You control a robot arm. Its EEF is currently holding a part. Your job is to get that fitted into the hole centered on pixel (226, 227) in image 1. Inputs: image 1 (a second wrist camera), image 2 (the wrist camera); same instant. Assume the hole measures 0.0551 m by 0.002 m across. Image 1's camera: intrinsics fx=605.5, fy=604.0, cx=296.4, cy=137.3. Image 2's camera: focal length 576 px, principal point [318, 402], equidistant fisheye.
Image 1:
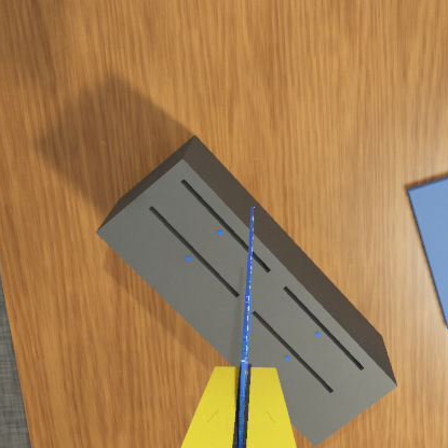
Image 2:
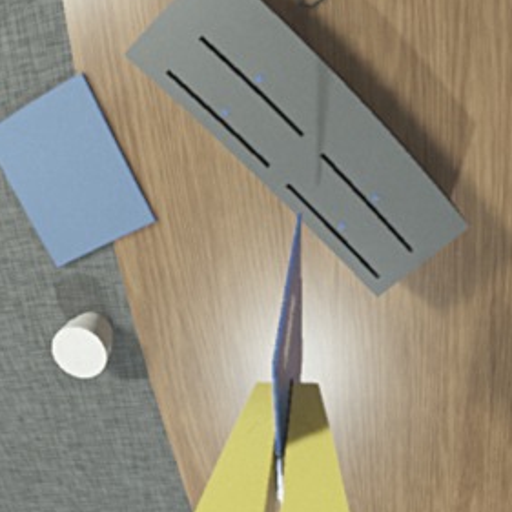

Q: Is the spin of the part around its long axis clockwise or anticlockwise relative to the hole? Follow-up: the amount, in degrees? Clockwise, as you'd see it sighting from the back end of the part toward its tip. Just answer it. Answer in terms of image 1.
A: 43° clockwise
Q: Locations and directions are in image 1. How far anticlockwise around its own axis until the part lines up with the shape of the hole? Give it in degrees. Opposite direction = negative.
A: 43
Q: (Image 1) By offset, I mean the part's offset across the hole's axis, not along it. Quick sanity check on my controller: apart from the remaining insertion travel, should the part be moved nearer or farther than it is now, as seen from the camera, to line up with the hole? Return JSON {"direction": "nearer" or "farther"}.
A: {"direction": "farther"}
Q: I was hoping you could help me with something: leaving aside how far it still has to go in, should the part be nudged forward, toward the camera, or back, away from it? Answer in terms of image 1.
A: back
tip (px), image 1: [250, 280]
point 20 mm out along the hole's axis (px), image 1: [223, 246]
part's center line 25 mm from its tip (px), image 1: [248, 319]
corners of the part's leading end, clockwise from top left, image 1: [251, 210], [253, 210], [249, 347], [246, 347]
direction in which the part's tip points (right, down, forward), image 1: [-0.05, -0.24, 0.97]
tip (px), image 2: [300, 290]
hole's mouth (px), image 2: [334, 232]
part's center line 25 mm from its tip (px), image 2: [296, 327]
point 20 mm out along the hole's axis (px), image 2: [335, 250]
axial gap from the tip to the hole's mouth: 51 mm
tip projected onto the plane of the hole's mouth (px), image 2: [306, 236]
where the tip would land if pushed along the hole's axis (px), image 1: [254, 223]
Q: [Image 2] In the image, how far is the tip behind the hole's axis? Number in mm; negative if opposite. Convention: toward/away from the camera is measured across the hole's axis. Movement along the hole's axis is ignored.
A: 2
